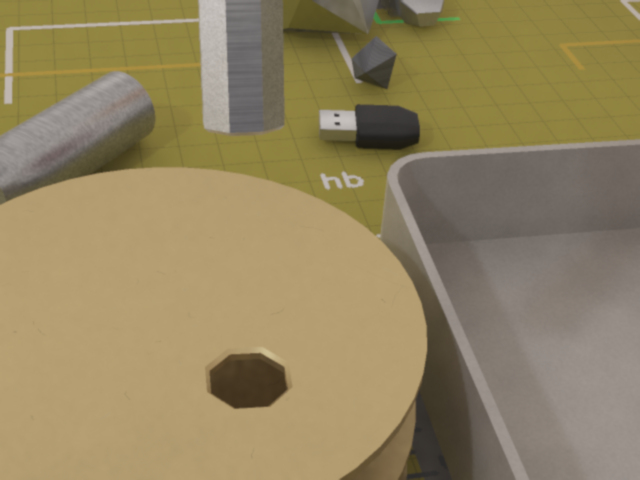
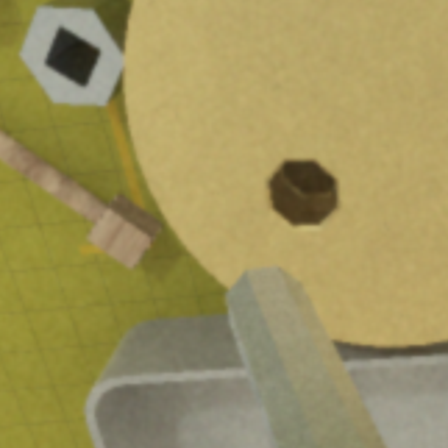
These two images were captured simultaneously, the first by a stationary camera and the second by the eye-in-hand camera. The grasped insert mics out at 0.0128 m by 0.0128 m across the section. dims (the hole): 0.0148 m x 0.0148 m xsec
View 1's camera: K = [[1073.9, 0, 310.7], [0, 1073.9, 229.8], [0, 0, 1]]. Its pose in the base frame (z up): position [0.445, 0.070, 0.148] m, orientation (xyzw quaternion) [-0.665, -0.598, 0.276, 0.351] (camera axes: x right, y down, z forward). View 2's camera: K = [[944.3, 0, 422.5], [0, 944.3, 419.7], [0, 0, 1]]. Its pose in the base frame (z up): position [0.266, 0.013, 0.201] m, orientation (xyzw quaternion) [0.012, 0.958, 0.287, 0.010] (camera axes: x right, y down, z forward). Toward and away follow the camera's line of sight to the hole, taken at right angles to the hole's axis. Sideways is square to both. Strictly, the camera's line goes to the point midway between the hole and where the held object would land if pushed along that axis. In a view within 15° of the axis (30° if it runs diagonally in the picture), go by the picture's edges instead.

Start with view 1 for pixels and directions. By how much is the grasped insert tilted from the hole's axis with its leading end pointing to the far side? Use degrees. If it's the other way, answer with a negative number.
-18
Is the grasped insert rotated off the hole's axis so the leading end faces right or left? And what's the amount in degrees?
Right, 3°
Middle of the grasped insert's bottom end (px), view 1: (243, 127)
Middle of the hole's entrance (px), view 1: (248, 376)
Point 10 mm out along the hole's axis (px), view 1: (249, 338)
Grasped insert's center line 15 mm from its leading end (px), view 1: (240, 33)
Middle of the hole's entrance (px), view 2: (302, 195)
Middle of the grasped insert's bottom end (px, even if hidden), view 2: (265, 301)
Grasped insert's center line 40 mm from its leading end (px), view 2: (314, 419)
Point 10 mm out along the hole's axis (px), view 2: (297, 212)
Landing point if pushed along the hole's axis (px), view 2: (304, 187)
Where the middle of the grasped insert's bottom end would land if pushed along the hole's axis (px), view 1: (239, 375)
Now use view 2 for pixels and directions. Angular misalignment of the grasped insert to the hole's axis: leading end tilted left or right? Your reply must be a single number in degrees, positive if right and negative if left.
-16
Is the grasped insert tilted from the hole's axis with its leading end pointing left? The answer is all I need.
Yes
